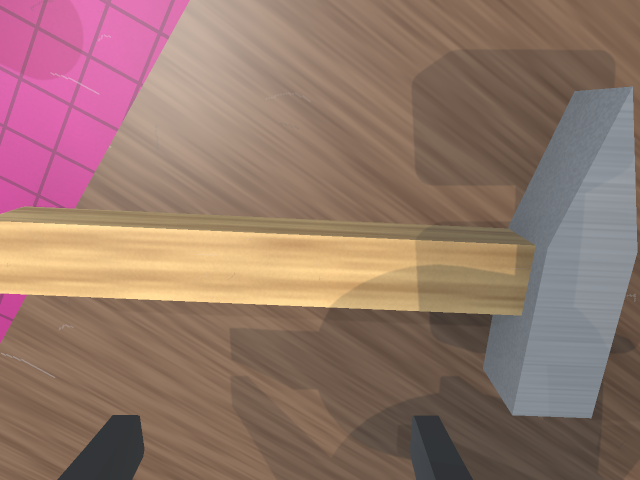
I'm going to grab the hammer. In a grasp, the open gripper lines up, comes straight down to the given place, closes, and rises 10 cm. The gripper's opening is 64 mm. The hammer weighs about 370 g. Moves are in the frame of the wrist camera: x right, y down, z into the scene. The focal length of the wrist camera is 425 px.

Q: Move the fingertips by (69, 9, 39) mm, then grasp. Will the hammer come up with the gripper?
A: No

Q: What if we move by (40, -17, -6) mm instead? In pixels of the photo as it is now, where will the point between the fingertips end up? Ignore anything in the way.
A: (453, 367)

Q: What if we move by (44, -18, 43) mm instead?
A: (420, 320)

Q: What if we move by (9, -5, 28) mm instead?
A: (317, 375)

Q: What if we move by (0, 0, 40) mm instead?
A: (289, 378)

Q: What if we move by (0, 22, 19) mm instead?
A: (283, 479)
